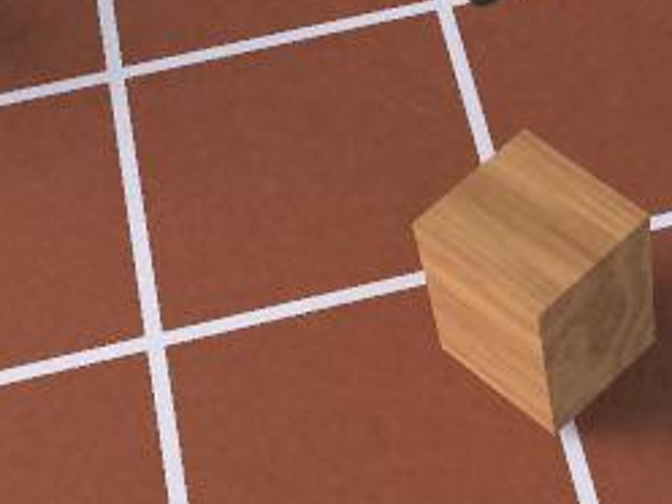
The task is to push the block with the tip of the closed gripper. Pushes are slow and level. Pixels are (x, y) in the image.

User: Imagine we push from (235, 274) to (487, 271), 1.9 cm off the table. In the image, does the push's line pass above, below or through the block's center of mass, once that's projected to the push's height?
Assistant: Through it

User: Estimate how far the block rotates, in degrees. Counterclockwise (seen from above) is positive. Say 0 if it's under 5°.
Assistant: 0
